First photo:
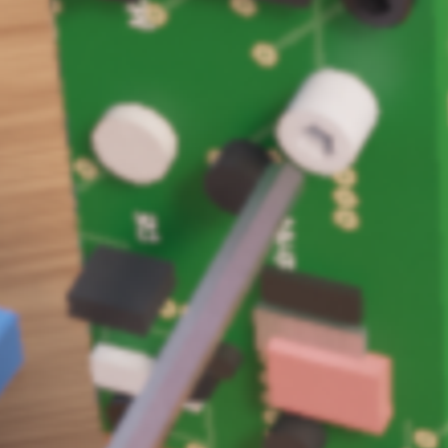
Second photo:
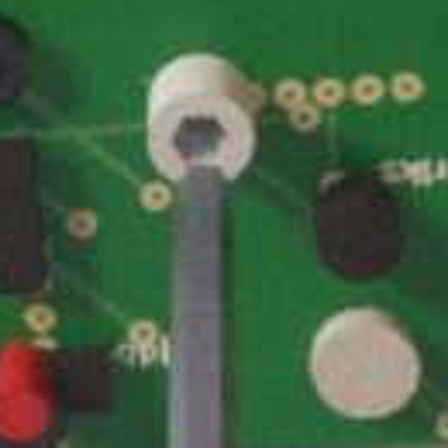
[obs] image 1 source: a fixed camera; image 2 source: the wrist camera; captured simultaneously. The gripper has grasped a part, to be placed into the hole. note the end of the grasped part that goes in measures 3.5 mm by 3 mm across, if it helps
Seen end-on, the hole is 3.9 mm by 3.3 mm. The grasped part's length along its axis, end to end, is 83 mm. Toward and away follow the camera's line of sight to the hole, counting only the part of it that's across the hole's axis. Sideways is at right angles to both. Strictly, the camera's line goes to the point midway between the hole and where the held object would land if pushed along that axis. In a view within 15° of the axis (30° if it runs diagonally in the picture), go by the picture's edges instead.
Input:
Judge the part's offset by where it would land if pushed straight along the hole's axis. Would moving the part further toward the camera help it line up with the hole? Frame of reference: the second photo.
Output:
Yes

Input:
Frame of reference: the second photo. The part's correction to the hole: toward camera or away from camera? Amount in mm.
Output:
Toward camera, 0.7 mm.

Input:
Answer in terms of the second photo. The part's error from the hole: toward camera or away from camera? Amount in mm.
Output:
Away from camera, 0.7 mm.
